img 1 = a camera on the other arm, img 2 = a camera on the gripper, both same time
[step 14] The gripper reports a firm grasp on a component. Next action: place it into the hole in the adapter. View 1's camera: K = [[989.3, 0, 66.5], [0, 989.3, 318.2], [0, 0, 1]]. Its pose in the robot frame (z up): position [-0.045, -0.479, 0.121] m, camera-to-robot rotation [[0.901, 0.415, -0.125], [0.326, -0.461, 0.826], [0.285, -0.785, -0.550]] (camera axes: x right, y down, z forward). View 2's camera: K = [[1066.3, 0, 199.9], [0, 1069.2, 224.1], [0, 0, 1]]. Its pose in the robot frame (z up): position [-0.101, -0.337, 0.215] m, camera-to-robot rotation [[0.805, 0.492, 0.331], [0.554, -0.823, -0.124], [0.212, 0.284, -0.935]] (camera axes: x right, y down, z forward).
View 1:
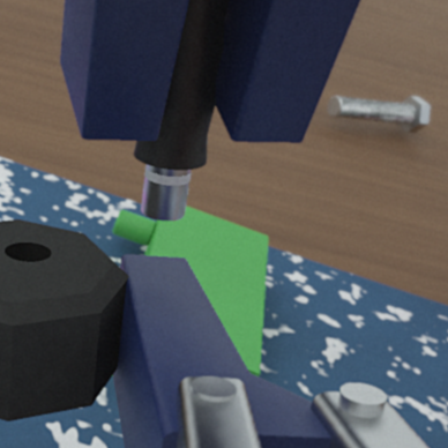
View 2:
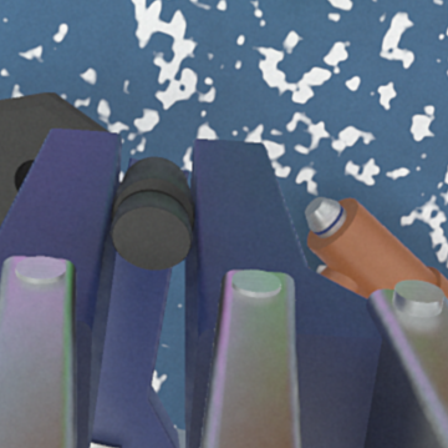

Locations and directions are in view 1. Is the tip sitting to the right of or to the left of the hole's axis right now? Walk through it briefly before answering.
Tip at (162, 213), hole at (28, 251)
Gap along the axis ≈ 5.2 mm
Pushed straight in, it lands at (158, 247)
Its miss has a component of 129.6 px to the right
Scale that way ≈ 7.24 px/mm
Offset = 129.6 / 7.24 = 17.9 mm
Final answer: right
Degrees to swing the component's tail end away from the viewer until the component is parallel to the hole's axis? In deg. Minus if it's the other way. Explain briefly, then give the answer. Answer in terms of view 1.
If it were straight, the component would be seen about 68° from end-on
It's seen about 69° from end-on
Its tail end leans 69 - 68 = 1° away from the viewer, so its tip points toward the viewer
Final answer: -1
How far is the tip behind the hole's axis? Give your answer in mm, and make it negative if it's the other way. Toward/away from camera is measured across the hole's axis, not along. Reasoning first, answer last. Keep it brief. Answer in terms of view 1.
Tip at (162, 213), hole at (28, 251)
Gap along the axis ≈ 5.2 mm
Pushed straight in, it lands at (158, 247)
Its miss has a component of 15.7 px away from the viewer
Scale that way ≈ 2.95 px/mm
Offset = 15.7 / 2.95 = 5.3 mm
Final answer: 5.3
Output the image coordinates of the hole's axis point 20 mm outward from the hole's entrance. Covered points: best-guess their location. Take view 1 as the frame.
(36, 107)
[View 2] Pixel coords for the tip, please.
(154, 186)
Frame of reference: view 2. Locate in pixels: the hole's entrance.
(34, 180)
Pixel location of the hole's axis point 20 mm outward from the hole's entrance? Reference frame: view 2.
(16, 192)
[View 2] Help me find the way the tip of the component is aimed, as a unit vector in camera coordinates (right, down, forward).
[-0.04, -0.12, 0.99]
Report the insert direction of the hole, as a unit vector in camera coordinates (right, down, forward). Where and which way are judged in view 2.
[-0.03, -0.12, 0.99]
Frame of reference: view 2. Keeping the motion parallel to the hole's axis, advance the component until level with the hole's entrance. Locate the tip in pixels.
(155, 183)
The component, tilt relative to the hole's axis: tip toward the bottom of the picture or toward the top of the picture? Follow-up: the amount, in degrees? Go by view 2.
0°
